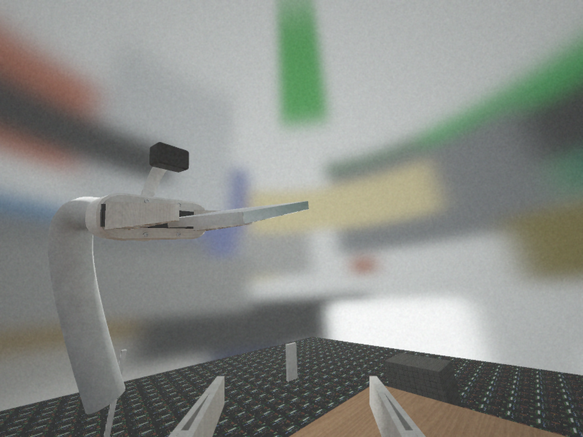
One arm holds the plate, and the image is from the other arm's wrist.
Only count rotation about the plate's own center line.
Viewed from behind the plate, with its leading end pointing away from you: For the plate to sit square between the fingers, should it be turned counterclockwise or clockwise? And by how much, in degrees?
Counterclockwise, 12.5°
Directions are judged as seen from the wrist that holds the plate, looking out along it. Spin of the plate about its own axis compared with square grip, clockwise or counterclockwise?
Clockwise
